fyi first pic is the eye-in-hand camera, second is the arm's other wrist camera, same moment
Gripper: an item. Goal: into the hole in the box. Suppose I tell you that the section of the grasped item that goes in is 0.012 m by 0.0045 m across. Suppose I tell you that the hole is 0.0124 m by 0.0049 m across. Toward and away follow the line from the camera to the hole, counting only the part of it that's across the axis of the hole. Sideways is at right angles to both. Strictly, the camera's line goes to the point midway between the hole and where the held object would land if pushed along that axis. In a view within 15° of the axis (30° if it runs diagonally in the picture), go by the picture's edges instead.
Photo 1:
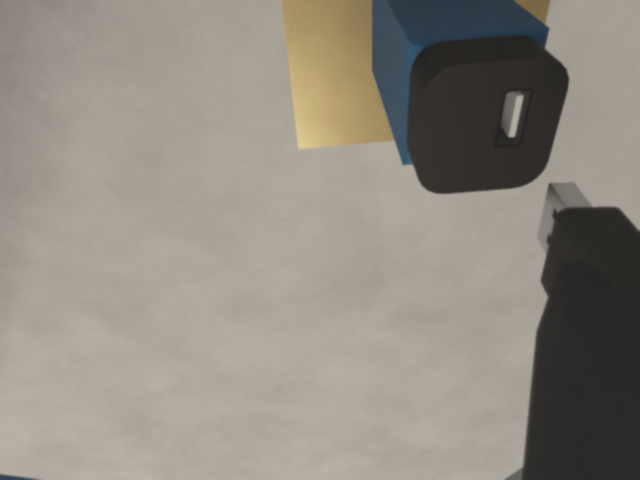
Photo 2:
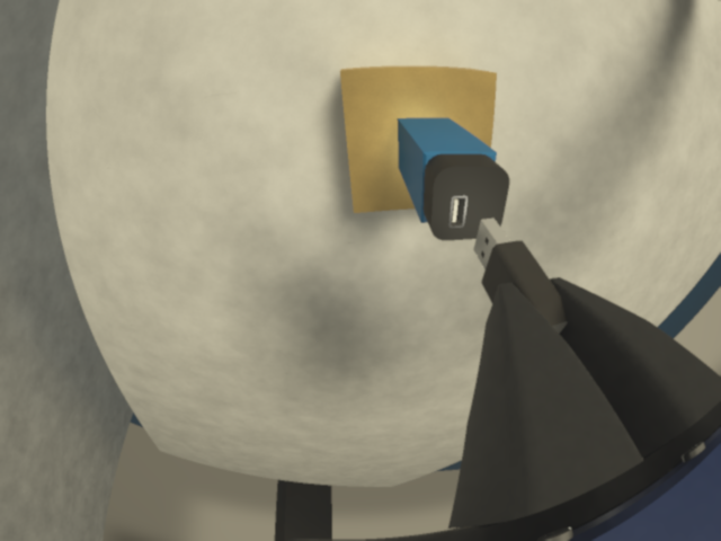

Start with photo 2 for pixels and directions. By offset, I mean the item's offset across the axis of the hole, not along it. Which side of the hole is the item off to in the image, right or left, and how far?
Right, 3.3 mm
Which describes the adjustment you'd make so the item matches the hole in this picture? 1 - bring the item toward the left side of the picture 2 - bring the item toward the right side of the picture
1
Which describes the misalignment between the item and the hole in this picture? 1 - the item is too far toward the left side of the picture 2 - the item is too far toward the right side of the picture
2
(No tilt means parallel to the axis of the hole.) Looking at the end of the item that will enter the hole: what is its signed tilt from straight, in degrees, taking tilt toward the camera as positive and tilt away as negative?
9.3°
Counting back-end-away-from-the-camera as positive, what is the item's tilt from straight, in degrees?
9.3 degrees
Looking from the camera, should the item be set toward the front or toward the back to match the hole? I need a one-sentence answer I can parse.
It should be set toward the back.
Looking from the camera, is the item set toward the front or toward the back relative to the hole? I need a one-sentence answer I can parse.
It is set toward the front.
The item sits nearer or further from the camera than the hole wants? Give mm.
Nearer, 5.5 mm.
